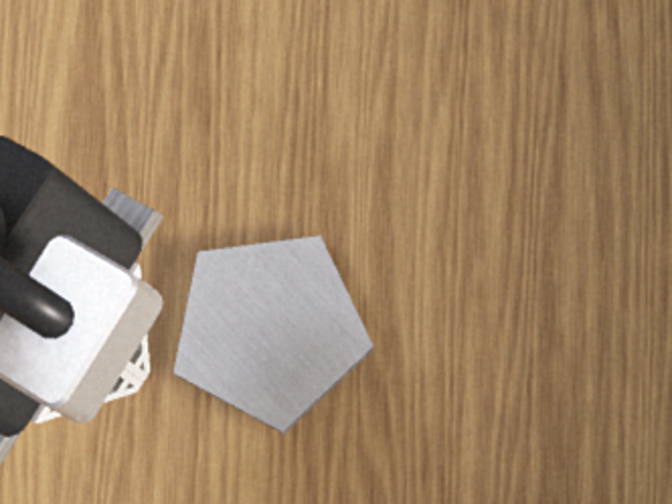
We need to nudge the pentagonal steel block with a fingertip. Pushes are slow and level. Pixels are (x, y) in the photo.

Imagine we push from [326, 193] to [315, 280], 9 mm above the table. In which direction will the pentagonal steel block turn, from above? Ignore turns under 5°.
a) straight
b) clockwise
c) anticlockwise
b
